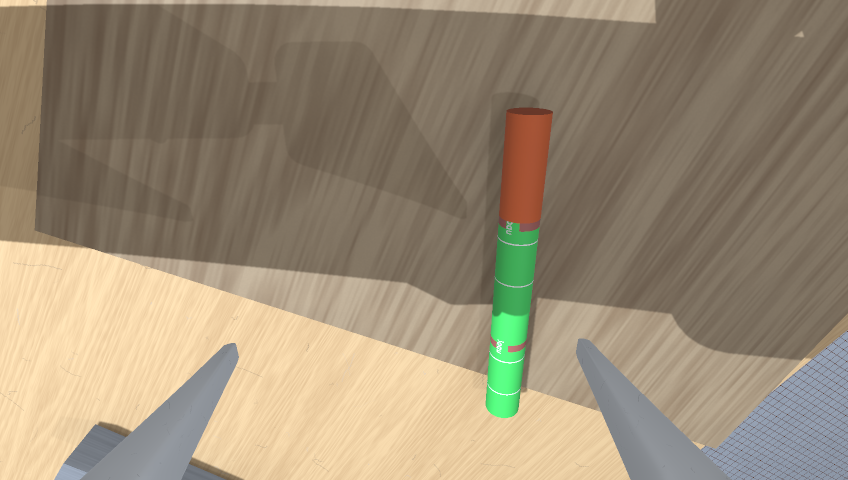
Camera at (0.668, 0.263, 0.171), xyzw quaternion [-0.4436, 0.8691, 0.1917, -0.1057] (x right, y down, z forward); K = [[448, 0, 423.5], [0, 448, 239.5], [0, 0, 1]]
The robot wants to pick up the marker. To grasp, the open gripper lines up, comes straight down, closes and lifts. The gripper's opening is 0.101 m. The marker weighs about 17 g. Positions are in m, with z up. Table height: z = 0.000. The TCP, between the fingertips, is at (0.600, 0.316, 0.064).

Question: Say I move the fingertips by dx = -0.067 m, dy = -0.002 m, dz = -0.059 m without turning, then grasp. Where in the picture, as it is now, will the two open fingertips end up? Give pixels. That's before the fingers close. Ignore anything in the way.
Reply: (390, 358) and (605, 355)

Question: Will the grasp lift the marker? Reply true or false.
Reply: true
